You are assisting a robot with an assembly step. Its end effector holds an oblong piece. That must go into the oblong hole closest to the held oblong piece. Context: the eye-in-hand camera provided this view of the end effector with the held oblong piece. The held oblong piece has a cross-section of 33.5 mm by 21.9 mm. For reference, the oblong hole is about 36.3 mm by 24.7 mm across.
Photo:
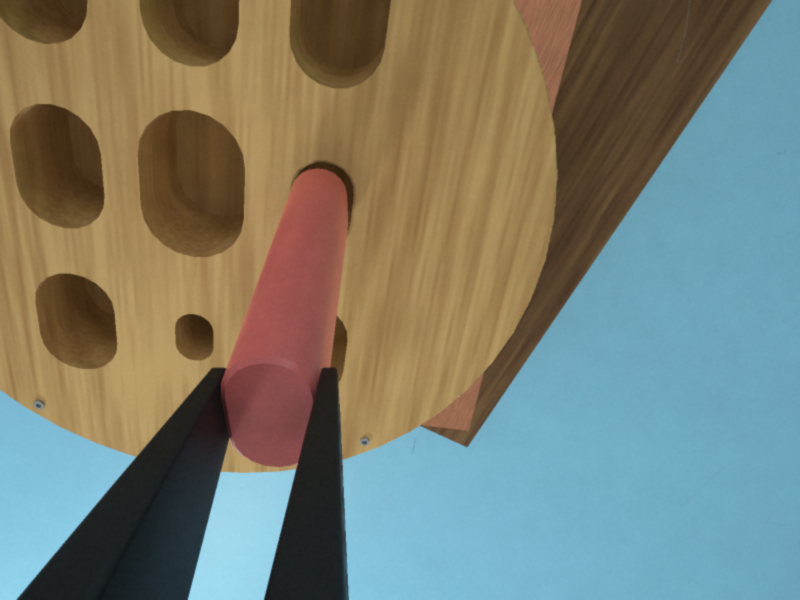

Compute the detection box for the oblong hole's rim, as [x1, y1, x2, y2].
[291, 162, 353, 246]
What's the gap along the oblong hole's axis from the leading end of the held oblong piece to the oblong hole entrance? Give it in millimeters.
5.7 mm
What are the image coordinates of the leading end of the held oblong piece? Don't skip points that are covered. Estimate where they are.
[320, 208]
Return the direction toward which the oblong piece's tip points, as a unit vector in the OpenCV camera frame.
[-0.02, -0.51, 0.86]
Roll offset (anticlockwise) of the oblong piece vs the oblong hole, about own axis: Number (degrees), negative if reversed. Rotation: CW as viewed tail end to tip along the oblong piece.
+8
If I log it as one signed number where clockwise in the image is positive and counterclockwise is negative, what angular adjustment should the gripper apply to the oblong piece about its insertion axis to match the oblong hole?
8°
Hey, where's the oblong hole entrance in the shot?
[322, 206]
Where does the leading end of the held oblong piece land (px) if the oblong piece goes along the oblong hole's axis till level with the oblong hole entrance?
[322, 203]
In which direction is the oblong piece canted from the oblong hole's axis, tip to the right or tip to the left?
Left
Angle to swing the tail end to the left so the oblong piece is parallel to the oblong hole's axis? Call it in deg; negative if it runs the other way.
+2
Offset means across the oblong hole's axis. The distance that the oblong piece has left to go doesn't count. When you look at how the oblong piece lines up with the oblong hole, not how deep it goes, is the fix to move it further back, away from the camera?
Yes
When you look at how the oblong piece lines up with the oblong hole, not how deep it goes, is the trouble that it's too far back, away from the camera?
No
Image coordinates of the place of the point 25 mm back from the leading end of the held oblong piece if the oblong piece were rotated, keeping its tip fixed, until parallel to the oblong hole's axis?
[312, 232]
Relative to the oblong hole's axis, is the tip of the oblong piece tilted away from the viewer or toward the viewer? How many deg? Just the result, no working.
1 deg toward
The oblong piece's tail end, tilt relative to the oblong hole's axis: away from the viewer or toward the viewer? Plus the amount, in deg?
1 deg away
